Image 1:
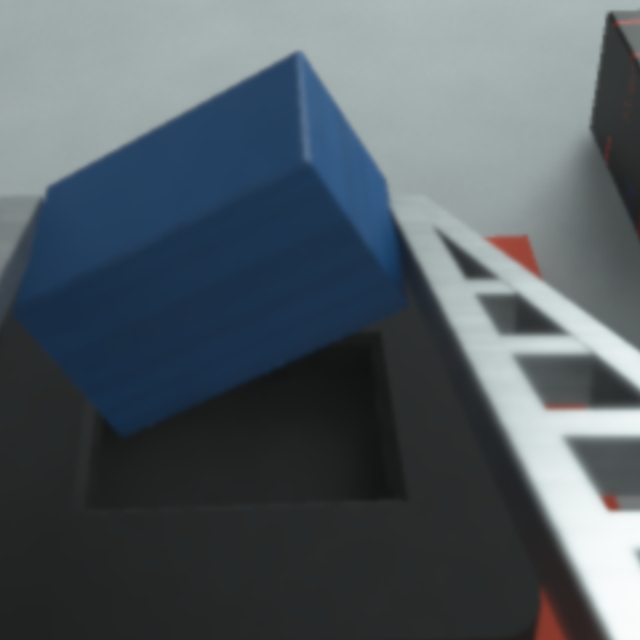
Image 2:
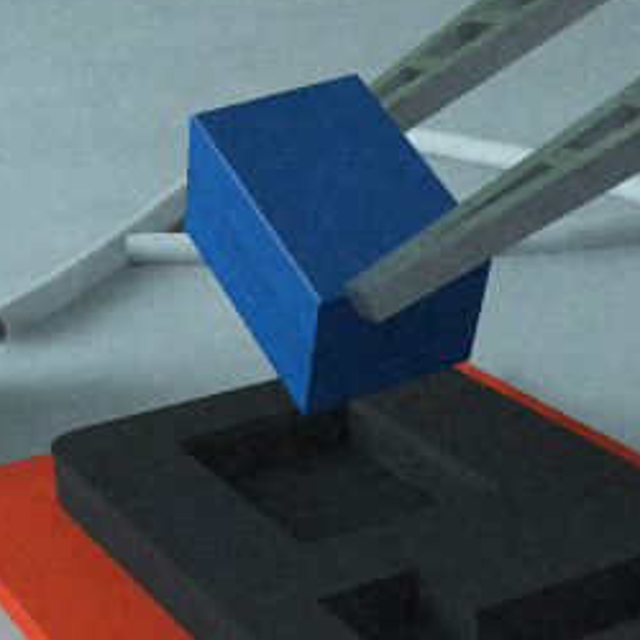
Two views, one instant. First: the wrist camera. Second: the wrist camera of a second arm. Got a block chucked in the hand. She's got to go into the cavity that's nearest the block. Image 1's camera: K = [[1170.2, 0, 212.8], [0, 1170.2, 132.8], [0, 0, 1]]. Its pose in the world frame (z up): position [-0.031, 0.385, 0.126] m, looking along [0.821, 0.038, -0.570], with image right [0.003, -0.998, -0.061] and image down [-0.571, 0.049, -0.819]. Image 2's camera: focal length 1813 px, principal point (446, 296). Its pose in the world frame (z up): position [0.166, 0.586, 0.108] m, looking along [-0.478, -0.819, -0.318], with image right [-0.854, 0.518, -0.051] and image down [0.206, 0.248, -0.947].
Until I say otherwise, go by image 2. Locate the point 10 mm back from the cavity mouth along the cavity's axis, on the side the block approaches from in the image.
(323, 391)

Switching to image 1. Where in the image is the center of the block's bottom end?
(261, 305)

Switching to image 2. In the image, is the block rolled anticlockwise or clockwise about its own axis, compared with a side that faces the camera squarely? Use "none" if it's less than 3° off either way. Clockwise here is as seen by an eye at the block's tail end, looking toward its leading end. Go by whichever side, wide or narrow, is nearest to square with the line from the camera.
Anticlockwise

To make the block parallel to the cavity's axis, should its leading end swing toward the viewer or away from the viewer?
Toward

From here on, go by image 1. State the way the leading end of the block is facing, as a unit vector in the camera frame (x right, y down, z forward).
[0.54, 0.74, 0.41]

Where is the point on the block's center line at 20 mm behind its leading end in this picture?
(163, 178)

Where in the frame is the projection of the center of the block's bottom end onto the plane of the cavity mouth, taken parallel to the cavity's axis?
(267, 433)

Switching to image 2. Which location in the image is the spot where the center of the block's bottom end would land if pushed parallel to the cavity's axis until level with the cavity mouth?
(335, 447)

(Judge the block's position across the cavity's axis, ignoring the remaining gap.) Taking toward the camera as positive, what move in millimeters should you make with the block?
4.7 mm

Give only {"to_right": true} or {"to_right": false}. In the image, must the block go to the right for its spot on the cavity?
{"to_right": false}

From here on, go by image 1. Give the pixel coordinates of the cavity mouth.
(237, 415)

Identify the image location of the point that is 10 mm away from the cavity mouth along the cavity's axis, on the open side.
(233, 359)

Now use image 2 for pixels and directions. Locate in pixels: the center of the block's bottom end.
(324, 295)

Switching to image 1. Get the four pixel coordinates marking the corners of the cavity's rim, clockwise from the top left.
(100, 349), (372, 338), (396, 493), (82, 504)

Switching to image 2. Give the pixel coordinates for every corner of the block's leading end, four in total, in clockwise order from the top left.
(188, 232), (340, 189), (465, 360), (305, 415)

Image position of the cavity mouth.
(329, 462)

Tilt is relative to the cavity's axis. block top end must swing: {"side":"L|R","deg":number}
{"side":"L","deg":8.1}

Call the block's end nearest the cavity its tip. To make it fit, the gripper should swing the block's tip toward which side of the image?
Right
